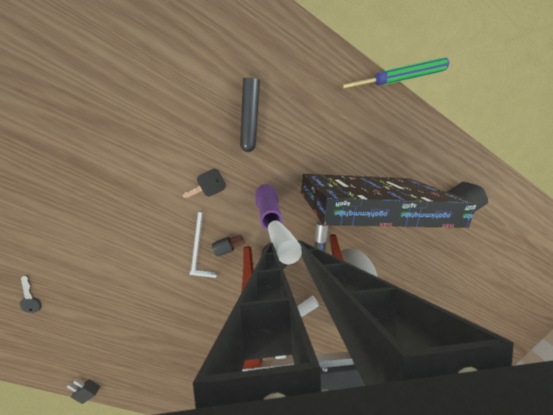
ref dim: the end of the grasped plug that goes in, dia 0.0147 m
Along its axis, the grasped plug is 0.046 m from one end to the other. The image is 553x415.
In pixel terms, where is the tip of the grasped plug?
(275, 227)

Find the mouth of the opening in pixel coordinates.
(271, 220)

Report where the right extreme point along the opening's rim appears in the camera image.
(280, 218)

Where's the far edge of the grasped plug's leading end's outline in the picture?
(276, 234)

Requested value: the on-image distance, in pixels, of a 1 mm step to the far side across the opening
1.1

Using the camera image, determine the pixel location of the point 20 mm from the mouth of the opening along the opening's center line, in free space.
(273, 230)

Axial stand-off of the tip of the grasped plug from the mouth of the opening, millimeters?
17.6 mm

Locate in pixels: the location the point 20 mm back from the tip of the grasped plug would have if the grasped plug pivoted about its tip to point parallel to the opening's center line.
(277, 239)

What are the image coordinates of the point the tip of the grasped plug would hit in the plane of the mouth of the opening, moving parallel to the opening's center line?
(273, 219)

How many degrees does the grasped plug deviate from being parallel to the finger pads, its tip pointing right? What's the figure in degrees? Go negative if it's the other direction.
-6

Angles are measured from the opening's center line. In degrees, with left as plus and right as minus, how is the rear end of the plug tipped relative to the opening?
-6°

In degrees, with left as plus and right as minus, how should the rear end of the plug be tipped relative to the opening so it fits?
+6°

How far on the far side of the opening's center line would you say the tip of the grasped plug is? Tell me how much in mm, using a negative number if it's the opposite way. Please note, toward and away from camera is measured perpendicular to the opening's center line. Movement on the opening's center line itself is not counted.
-1.2

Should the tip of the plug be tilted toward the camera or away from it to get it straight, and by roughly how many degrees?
Toward the camera, 3°

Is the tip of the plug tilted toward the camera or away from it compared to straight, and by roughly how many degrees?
Away from the camera, 3°

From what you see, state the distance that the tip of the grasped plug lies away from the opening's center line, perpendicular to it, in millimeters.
2.0 mm
